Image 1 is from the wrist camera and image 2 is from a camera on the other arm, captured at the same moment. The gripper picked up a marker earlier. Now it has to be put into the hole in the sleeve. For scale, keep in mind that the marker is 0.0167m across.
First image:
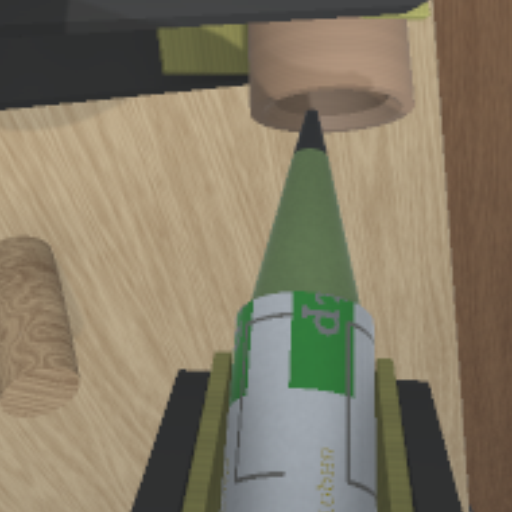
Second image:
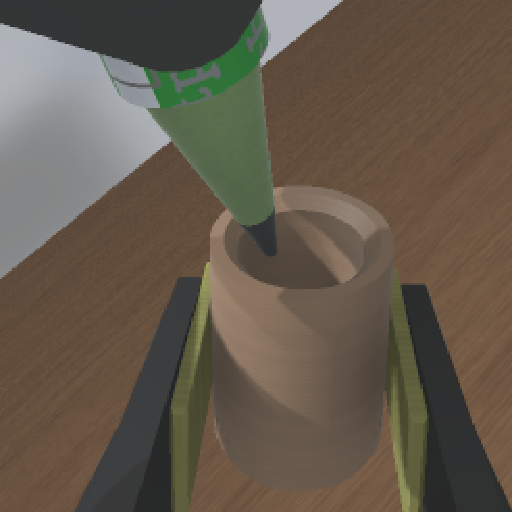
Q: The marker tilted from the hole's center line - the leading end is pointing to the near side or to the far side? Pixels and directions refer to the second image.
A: far side
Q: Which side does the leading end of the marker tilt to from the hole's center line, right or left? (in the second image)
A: right
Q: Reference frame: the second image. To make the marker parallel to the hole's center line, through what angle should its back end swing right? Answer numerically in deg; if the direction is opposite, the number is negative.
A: 15
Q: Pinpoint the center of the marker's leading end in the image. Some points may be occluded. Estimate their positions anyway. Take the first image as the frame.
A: (312, 112)
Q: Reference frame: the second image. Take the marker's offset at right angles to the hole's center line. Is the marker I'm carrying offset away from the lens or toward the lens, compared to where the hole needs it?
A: It's offset toward the lens.
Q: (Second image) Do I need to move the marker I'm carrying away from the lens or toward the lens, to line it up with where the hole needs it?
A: I need to move it away from the lens.
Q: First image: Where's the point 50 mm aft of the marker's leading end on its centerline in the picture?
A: (299, 485)
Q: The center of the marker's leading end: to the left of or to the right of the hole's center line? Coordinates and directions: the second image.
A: left
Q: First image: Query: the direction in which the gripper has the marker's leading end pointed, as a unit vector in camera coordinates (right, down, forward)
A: [0.05, -0.75, 0.66]
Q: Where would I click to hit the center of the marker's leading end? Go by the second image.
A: (271, 251)
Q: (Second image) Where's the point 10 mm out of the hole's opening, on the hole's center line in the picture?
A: (303, 171)
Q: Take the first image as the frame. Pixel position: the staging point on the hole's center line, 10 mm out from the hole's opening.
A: (336, 177)
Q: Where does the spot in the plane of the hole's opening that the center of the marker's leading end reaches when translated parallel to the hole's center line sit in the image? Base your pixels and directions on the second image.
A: (271, 264)
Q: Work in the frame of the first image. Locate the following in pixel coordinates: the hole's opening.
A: (332, 111)
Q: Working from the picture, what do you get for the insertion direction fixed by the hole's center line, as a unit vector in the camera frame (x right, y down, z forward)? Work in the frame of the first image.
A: [-0.04, -0.93, 0.37]
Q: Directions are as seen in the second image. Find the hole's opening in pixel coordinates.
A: (302, 236)
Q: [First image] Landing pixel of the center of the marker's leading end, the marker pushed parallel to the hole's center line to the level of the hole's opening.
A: (311, 99)
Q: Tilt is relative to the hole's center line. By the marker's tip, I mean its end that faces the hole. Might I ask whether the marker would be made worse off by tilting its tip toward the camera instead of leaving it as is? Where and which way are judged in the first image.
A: No
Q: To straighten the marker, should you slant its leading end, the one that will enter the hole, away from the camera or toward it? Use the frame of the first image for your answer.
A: toward
